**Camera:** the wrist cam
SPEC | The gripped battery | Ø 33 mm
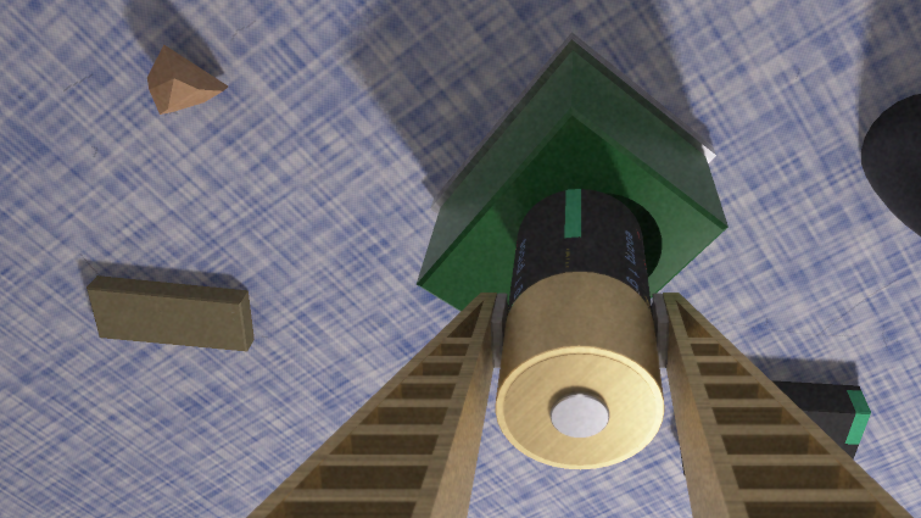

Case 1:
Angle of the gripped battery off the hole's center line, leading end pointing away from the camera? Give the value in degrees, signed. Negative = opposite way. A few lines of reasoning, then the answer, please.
Leading end at (579, 243)
50 mm back along its center line: (579, 373)
If it were straight, that would be at (579, 373)
The difference has a component of 0.0 px toward the camera
At about 3.64 px/mm, that's 0.0 / 3.64 = 0.0 mm
Its back end leans asin(0.0 / 50) = 0° that way
So: 0
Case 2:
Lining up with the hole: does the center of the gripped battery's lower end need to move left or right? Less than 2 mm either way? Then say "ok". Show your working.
Leading end at (579, 243), hole at (599, 247)
Gap along the axis ≈ 2.1 mm
Pushed straight in, it lands at (579, 238)
Its miss has a component of 19.7 px left
Scale that way ≈ 3.75 px/mm
Offset = 19.7 / 3.75 = 5.3 mm
So: right
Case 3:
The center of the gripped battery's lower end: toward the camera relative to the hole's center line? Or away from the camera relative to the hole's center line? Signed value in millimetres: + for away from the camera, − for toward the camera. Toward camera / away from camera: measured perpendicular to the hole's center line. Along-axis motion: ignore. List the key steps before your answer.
Leading end at (579, 243), hole at (599, 247)
Gap along the axis ≈ 2.1 mm
Pushed straight in, it lands at (579, 238)
Its miss has a component of 9.0 px toward the camera
Scale that way ≈ 3.16 px/mm
Offset = 9.0 / 3.16 = 2.8 mm
So: -2.8
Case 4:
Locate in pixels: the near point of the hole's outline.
(599, 192)
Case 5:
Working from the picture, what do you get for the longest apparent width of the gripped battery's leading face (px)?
125 px
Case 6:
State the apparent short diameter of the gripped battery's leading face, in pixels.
105 px
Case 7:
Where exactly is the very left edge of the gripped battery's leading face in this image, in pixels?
(517, 244)
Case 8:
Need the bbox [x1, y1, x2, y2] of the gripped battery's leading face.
[517, 188, 642, 293]
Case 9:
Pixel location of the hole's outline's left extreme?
(537, 248)
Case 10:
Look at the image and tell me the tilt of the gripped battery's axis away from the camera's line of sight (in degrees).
33°
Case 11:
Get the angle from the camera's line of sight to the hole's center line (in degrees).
33°
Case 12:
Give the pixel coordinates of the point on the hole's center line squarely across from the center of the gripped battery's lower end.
(599, 251)
